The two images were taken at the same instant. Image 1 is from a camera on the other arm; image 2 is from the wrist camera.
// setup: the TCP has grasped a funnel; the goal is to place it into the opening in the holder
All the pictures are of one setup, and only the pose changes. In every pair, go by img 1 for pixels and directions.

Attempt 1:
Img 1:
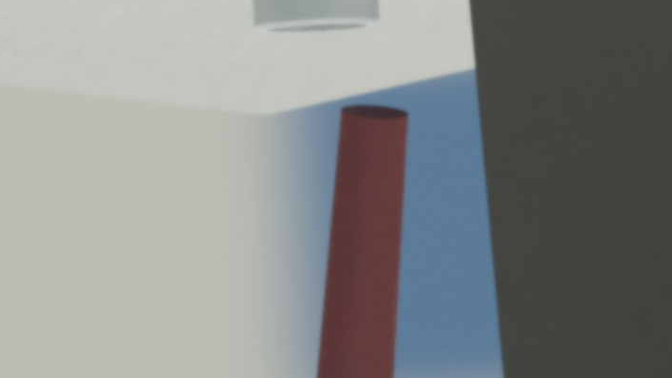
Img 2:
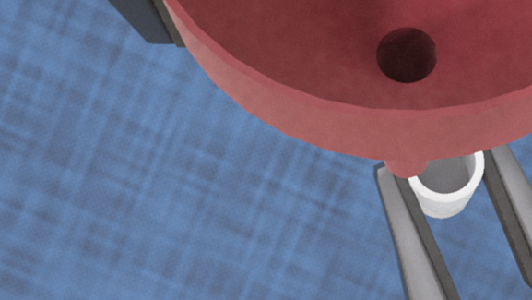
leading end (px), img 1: [374, 111]
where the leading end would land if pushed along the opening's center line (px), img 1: [370, 27]

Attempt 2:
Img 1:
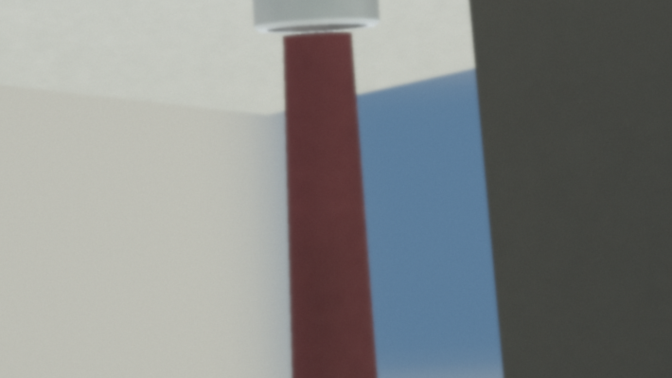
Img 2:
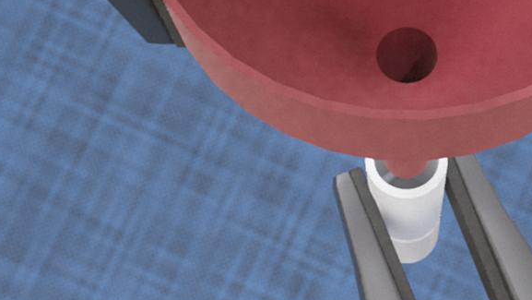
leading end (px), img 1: [317, 34]
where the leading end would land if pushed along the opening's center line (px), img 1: [317, 28]

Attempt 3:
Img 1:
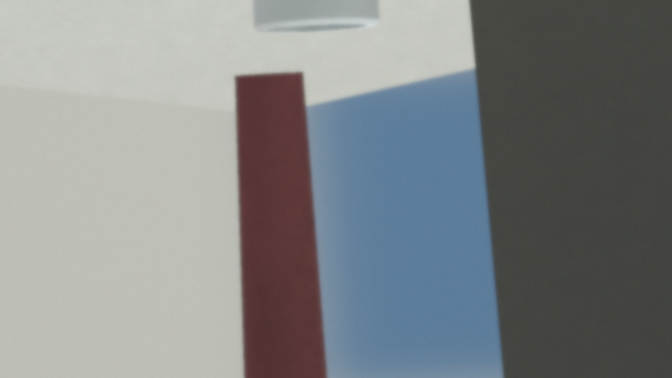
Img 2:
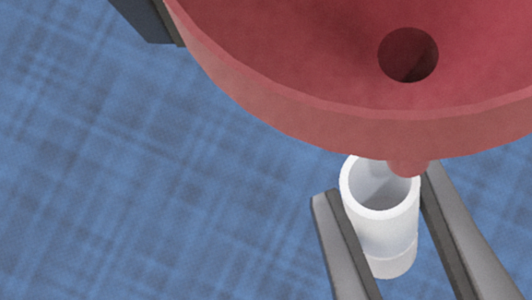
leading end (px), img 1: [269, 73]
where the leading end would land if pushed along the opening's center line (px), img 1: [266, 30]

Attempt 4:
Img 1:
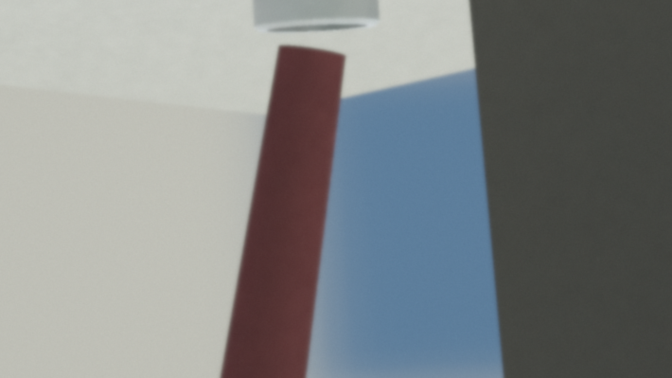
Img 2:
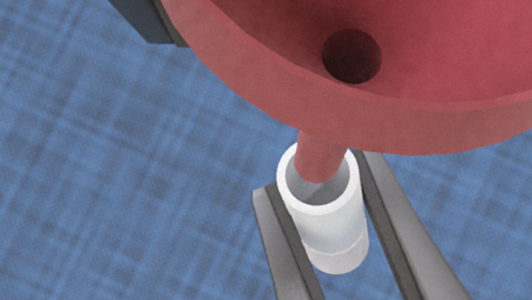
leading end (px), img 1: [312, 50]
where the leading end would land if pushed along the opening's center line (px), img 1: [311, 29]
